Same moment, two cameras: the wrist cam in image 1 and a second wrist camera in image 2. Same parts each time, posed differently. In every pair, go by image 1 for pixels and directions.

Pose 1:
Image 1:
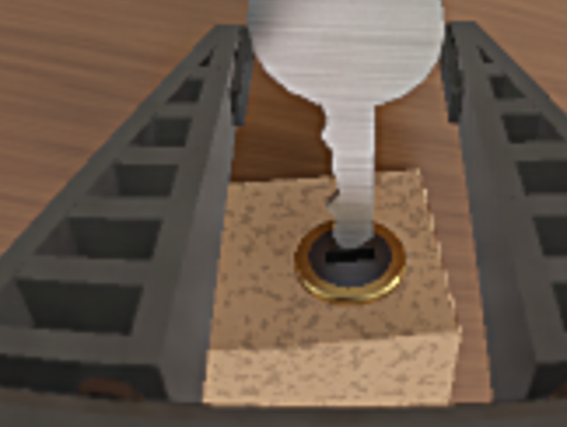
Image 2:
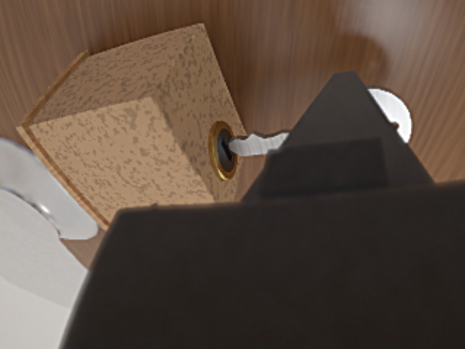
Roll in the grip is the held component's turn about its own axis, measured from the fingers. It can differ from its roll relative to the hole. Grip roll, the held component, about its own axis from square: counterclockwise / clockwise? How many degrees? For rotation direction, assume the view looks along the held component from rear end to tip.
6.2° clockwise
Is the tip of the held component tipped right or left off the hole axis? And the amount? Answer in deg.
0.1° right
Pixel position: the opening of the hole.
(350,255)
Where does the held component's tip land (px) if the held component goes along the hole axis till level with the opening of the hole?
(348,245)

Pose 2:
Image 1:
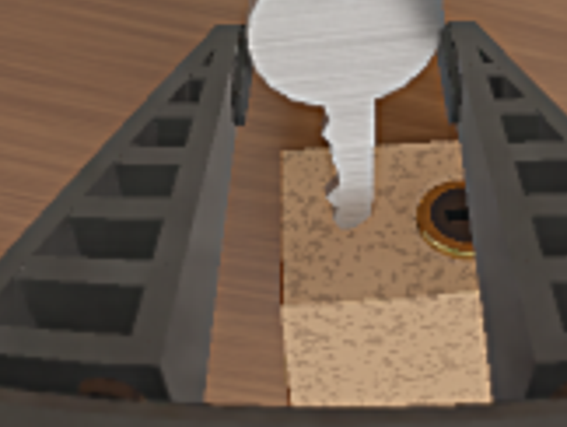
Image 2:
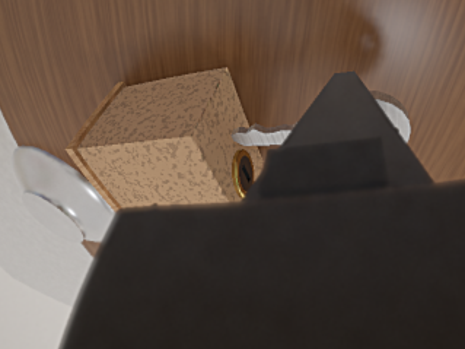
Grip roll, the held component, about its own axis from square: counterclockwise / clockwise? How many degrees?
9.5° counterclockwise
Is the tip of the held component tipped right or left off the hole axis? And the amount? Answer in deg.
0.6° left
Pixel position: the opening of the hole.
(467,214)
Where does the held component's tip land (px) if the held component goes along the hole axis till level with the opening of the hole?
(346,237)
